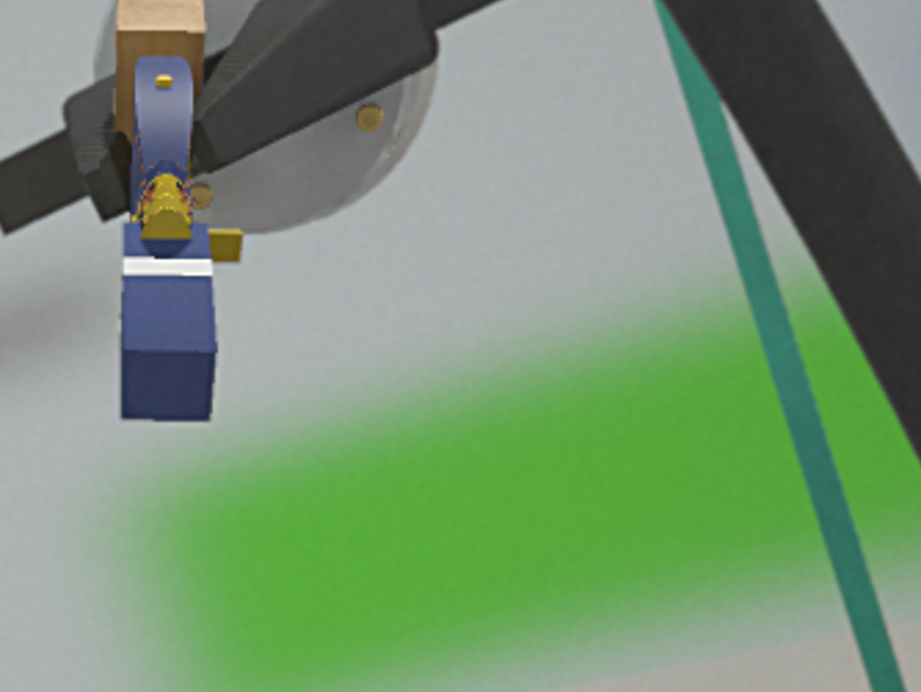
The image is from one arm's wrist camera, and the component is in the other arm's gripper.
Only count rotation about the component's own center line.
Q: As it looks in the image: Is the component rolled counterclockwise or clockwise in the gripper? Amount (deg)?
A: clockwise, 30°
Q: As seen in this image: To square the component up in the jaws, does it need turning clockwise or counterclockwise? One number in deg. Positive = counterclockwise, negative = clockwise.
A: 30
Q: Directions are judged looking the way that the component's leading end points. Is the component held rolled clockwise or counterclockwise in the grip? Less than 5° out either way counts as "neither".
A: counterclockwise
